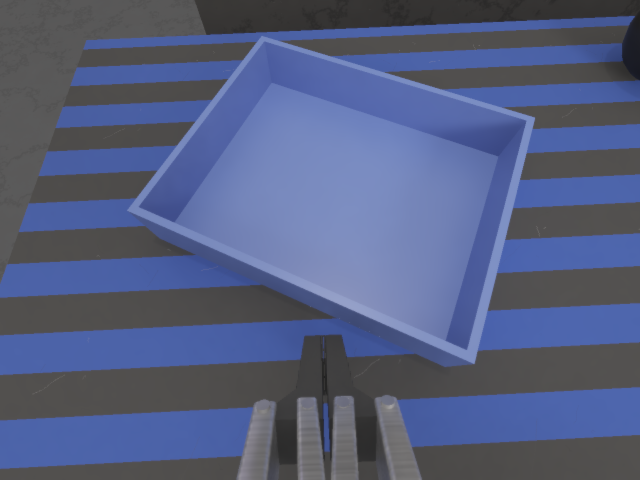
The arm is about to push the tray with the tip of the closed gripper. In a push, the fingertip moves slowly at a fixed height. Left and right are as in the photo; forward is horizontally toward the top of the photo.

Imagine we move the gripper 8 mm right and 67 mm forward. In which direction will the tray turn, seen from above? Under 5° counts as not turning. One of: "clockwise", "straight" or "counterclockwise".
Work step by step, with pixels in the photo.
The push goes from [323, 352] to [337, 226].
In the photo, it goes mostly up.
The center of mass is at [340, 186].
The push's line passes through the center of mass.
Pushing up, through the center of mass, slides it with almost no turn.
Answer: straight
